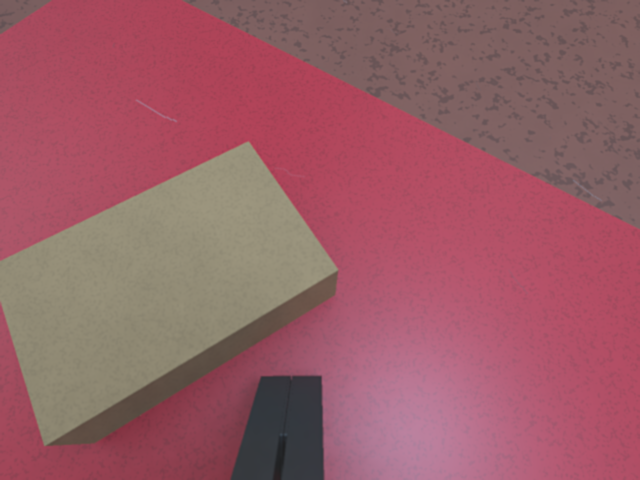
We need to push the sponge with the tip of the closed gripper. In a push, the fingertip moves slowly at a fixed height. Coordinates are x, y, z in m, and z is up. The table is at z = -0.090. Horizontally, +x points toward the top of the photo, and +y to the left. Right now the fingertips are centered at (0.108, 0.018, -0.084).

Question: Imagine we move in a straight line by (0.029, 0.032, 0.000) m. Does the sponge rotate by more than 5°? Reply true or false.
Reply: false
